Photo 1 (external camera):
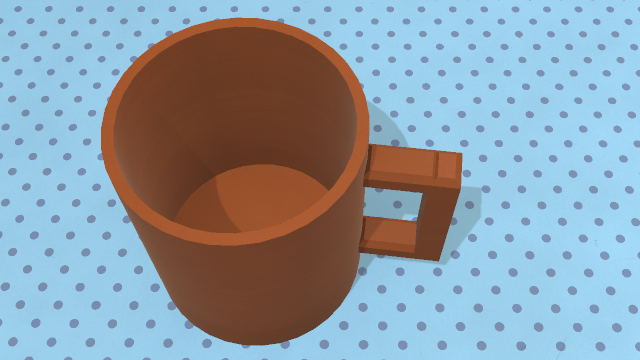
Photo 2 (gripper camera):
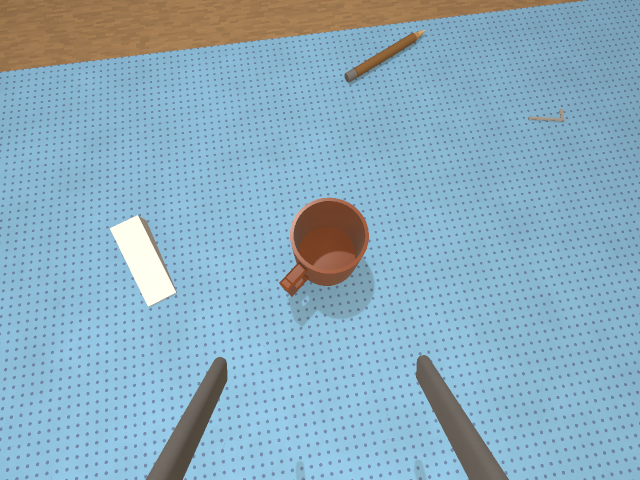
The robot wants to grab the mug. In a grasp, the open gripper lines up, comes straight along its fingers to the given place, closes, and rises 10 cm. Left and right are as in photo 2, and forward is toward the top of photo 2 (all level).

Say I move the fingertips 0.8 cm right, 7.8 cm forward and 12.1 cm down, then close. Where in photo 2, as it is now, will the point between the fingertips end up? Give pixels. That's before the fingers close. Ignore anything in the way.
(328, 263)

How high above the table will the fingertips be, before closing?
9.0 cm

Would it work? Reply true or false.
false

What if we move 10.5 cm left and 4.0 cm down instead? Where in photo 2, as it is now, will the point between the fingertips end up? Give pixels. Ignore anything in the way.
(150, 361)
